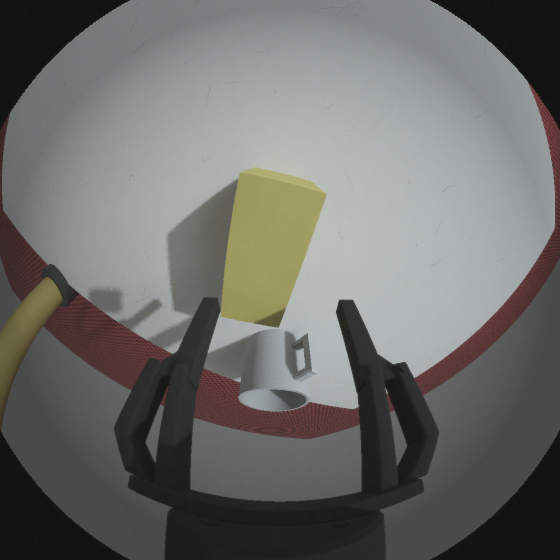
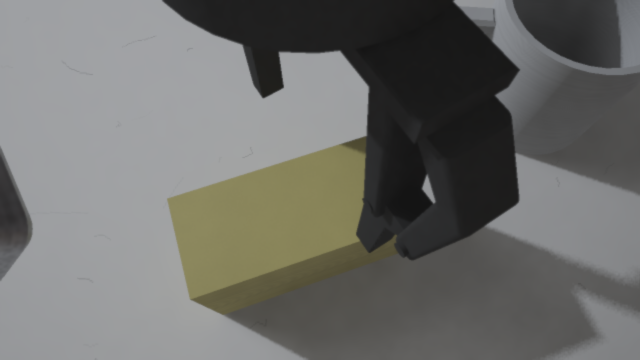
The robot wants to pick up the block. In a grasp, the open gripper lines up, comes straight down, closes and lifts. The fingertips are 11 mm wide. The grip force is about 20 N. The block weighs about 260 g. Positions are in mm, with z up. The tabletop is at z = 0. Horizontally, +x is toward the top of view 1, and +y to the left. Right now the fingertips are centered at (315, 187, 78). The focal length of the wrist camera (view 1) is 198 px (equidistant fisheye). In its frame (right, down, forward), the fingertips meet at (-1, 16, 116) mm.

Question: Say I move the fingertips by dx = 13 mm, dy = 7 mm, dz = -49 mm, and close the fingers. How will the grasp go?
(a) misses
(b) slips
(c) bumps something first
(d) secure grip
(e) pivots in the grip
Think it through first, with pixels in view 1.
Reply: Open fingertips: (224, 249) and (316, 250)
Their height above the table: 29 mm
Way in: clear.
The fingers overlap it by 34 mm from their tips.
Width at the pads: 48 mm
Once gripped, the pads press on it about 10° from head-on.
Weight: about 260 g
Center of mass: (265, 244), 6 mm horizontally from the middle of where it's gripped
The pads can hold that.
Answer: d
